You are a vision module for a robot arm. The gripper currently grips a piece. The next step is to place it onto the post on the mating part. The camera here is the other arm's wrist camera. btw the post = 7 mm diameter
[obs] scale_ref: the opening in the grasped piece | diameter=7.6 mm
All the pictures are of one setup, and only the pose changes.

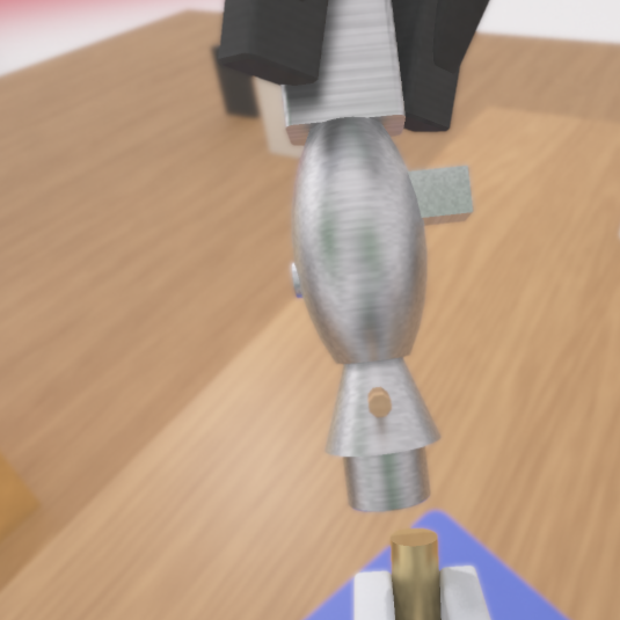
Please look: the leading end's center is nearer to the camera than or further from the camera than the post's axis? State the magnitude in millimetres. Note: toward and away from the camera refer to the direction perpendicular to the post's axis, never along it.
2.9 mm nearer
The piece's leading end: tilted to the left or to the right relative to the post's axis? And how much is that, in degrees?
4° right
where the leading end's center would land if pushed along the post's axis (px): (391, 545)

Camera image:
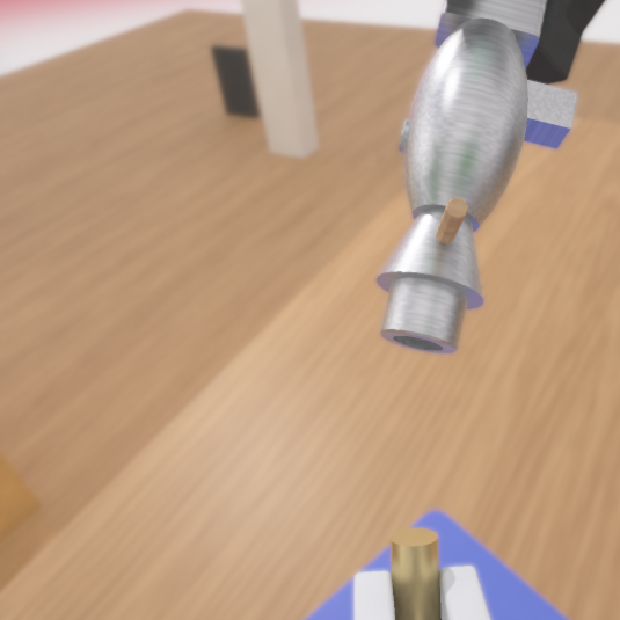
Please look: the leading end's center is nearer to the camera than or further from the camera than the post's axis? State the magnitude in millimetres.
2.4 mm further
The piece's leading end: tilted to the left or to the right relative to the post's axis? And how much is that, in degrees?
15° left
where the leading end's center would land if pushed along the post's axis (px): (425, 530)

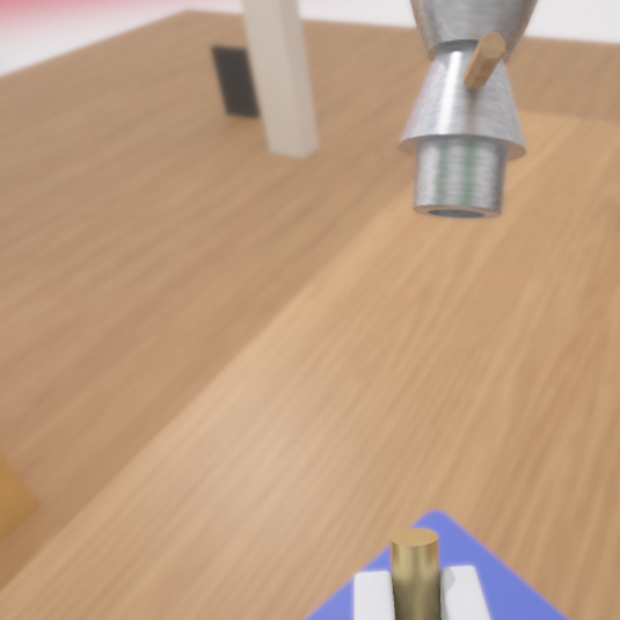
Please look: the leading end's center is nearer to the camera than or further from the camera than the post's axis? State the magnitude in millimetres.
6.6 mm nearer
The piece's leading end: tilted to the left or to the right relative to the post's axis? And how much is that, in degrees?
6° left
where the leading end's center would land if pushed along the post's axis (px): (468, 554)

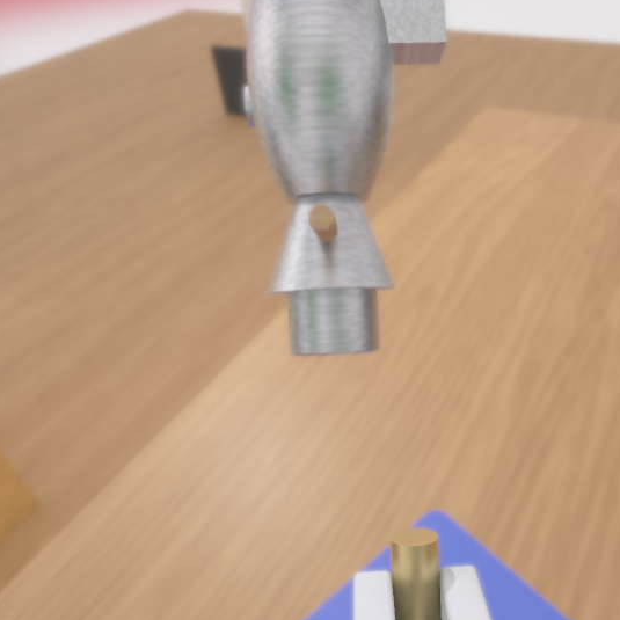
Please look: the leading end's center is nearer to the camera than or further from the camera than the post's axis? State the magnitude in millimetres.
6.9 mm nearer
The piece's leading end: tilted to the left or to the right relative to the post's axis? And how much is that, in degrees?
0°
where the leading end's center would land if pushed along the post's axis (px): (344, 560)

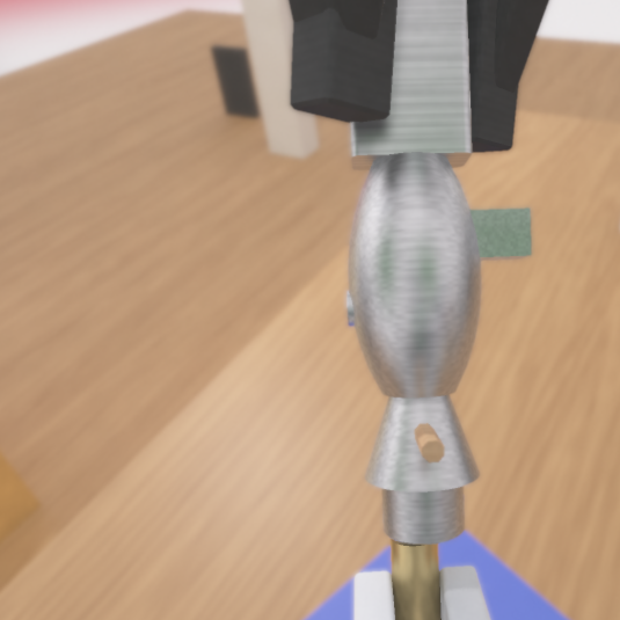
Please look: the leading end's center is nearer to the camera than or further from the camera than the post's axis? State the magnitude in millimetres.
1.2 mm nearer
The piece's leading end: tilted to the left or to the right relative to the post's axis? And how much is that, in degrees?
0°
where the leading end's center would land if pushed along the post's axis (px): (424, 539)

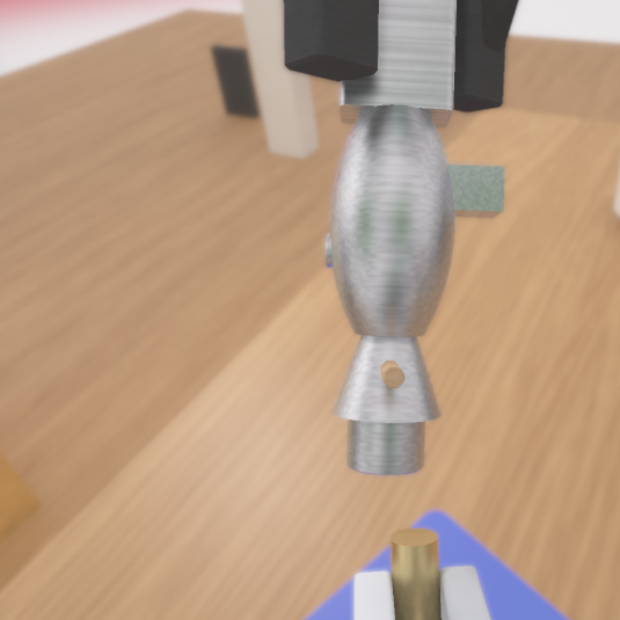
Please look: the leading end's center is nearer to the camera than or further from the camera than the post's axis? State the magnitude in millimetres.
3.7 mm further
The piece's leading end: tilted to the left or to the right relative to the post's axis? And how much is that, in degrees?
4° left
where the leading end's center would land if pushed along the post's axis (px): (387, 528)

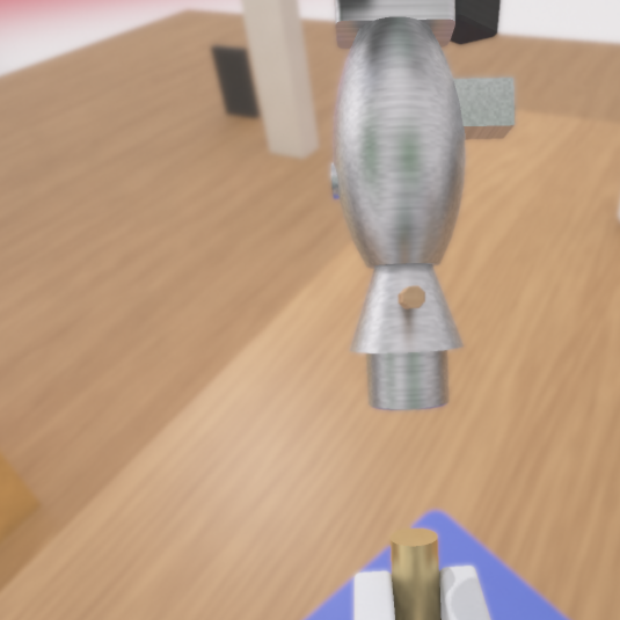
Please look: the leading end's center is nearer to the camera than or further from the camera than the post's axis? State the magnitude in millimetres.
0.0 mm
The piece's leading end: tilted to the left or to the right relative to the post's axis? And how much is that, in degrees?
0°
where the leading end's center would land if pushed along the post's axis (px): (413, 536)
